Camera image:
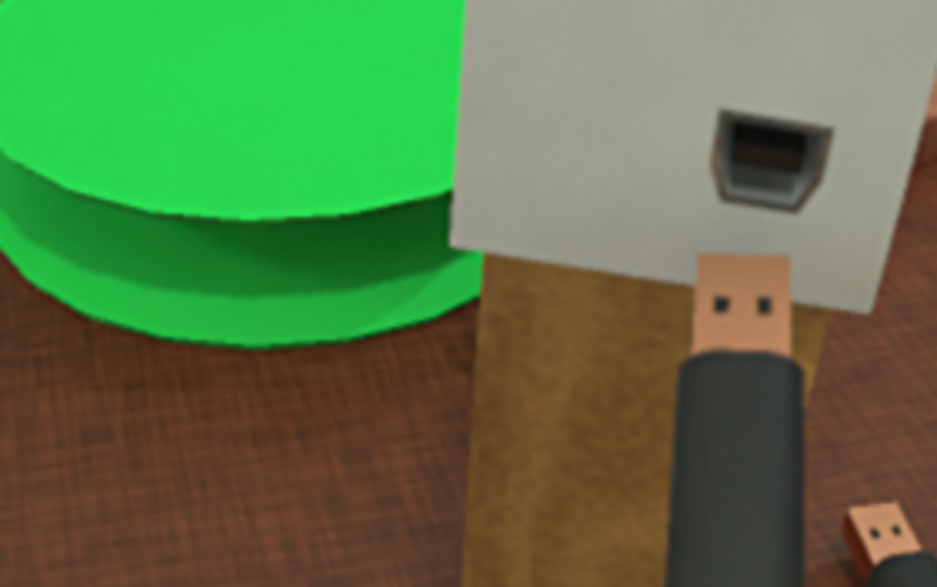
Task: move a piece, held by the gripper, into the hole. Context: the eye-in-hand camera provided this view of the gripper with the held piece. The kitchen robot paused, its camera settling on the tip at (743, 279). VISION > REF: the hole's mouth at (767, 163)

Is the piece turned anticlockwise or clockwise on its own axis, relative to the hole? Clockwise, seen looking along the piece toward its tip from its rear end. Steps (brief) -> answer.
Across its tip, its midline runs from (697, 277) to (788, 280)
Matched to the hole, that would run from (697, 274) to (787, 284)
So it's rolled about 8° anticlockwise
So: Anticlockwise
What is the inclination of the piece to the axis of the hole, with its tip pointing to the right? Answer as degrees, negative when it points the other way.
-2
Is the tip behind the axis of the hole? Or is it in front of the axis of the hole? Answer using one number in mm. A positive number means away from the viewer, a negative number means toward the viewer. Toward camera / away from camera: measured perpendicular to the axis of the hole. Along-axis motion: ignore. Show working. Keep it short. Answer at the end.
Tip at (743, 279), hole at (767, 163)
Gap along the axis ≈ 4.9 mm
Pushed straight in, it lands at (745, 247)
Its miss has a component of 85.1 px away from the viewer
Scale that way ≈ 9.46 px/mm
Offset = 85.1 / 9.46 = 9.0 mm
So: 9.0
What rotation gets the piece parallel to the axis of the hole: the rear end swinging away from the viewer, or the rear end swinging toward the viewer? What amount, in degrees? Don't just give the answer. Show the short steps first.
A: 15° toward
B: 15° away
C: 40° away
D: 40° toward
If it were straight, the piece would be seen about 36° from end-on
It's seen about 51° from end-on
Its rear end leans 51 - 36 = 15° away from the viewer, so its tip points toward the viewer
So: A
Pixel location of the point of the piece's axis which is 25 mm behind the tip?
(736, 531)
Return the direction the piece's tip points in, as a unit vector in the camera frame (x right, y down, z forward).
[0.06, -0.80, 0.60]
